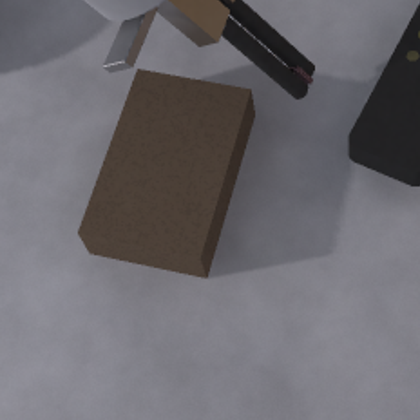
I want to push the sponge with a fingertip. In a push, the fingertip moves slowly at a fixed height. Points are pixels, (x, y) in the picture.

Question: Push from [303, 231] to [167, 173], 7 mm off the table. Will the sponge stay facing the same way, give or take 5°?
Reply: Yes.
